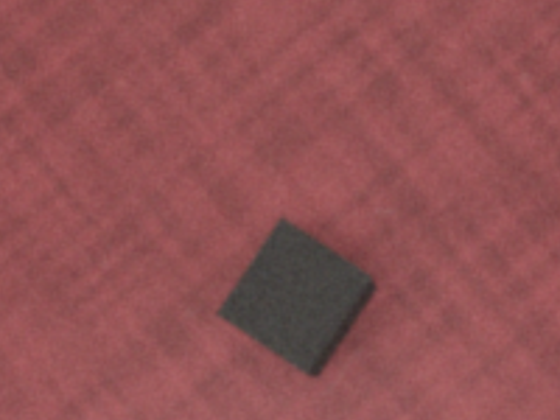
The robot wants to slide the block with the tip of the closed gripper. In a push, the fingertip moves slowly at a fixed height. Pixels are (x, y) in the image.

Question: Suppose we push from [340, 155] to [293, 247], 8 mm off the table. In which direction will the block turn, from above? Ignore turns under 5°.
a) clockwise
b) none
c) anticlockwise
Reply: c
